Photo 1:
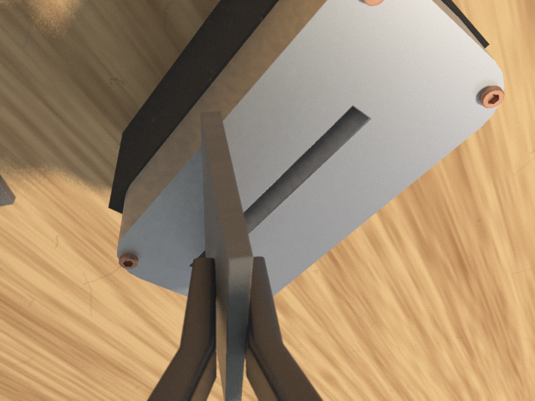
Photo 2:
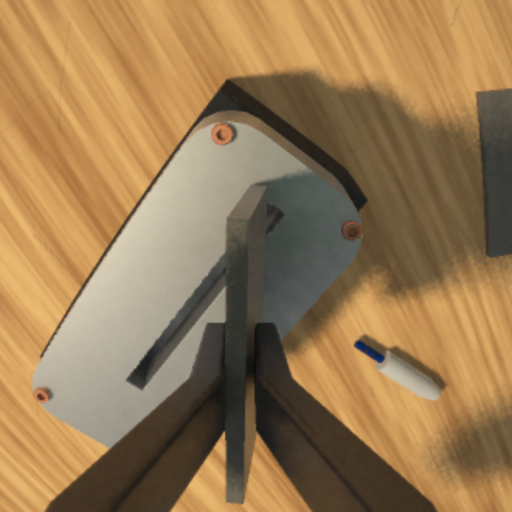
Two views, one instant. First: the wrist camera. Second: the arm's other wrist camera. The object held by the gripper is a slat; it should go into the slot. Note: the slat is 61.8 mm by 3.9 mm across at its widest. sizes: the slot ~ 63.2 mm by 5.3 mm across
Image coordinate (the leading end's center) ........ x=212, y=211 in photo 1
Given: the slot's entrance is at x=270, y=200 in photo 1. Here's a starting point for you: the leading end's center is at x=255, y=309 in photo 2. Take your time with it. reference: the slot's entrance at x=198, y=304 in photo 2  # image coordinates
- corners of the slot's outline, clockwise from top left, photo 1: x=190, y=265, x=352, y=106, x=369, y=118, x=206, y=272
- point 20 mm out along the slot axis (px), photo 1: x=278, y=261
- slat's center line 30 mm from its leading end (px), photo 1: x=231, y=322
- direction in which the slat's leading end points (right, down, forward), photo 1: [-0.20, -0.74, 0.64]
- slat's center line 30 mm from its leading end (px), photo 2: x=239, y=366
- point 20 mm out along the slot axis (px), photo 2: x=190, y=345
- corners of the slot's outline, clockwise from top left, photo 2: x=266, y=201, x=284, y=214, x=142, y=390, x=126, y=380
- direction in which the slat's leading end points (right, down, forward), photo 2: [0.10, -0.37, 0.92]
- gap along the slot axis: 3.3 mm
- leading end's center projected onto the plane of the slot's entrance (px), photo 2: x=255, y=303
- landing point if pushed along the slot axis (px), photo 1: x=211, y=202
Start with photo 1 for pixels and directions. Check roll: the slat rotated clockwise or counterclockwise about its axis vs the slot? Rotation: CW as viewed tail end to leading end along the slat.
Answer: counterclockwise
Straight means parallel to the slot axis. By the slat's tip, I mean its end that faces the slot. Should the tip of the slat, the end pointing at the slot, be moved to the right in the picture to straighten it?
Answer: Yes
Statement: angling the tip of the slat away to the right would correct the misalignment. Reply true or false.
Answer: true
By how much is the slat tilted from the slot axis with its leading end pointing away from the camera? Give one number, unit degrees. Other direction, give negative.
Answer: -6
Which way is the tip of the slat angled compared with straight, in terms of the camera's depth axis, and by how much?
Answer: Toward the camera, 6°
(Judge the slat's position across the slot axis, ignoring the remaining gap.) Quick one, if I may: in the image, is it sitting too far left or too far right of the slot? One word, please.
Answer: left
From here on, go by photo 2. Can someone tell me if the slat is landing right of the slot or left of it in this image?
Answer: It's landing right of it.
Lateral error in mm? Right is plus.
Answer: 14.4 mm
